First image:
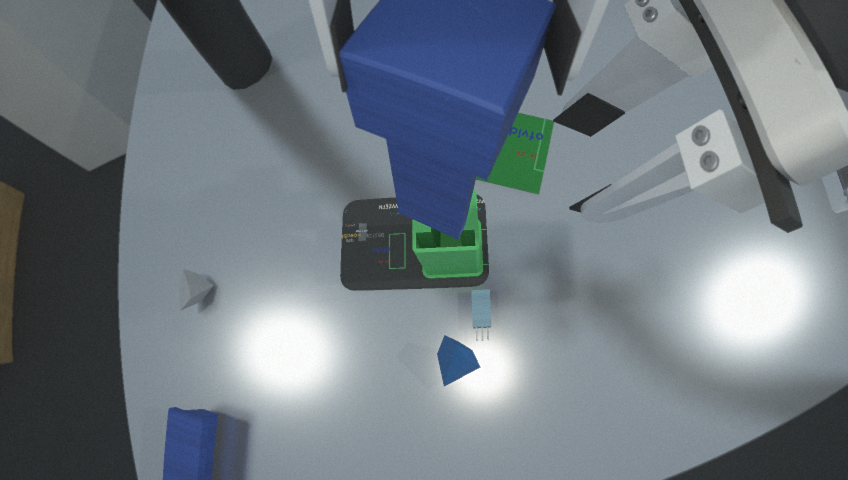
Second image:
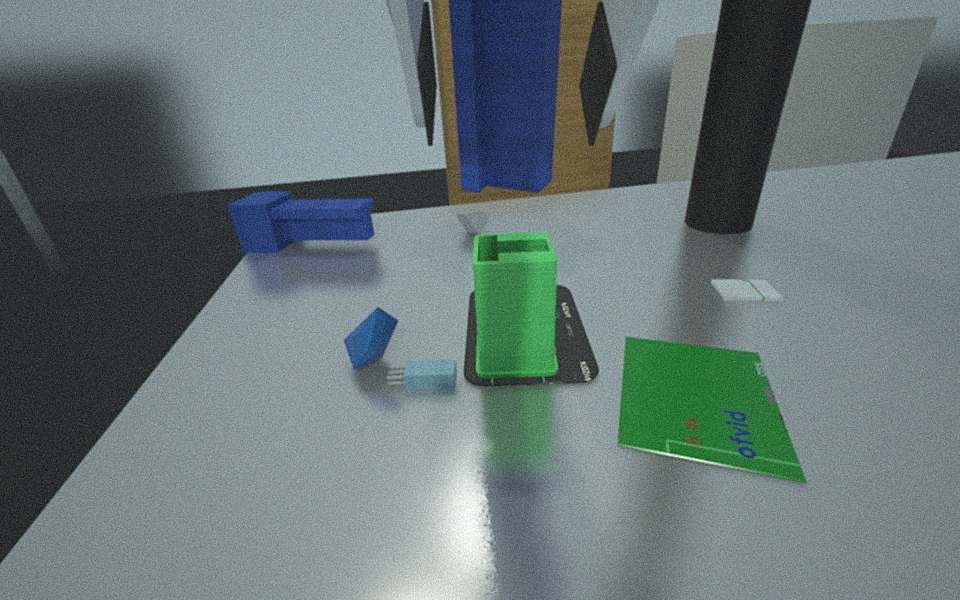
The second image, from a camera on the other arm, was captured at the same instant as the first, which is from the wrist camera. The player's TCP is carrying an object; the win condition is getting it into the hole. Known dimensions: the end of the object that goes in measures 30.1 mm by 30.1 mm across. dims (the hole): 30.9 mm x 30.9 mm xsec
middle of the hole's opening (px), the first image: (444, 219)
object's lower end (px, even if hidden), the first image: (441, 199)
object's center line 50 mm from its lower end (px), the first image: (445, 145)
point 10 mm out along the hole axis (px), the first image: (443, 212)
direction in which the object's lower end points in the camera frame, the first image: [0.01, 0.31, 0.95]
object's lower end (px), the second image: (511, 183)
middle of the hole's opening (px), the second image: (512, 246)
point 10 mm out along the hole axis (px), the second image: (512, 224)
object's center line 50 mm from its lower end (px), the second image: (511, 42)
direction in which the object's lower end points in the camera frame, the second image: [0.04, 0.82, 0.58]
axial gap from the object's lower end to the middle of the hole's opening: 27.8 mm
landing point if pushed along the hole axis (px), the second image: (512, 247)
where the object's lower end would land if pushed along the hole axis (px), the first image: (446, 219)
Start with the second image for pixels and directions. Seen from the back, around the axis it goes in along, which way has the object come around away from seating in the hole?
Clockwise
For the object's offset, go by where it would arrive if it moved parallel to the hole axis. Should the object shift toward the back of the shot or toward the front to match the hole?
Toward the back
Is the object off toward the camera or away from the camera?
toward the camera
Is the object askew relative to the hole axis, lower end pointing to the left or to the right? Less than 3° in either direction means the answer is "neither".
neither
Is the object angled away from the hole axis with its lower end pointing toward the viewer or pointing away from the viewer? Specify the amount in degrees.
away, 7°
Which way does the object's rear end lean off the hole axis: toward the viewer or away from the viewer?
toward
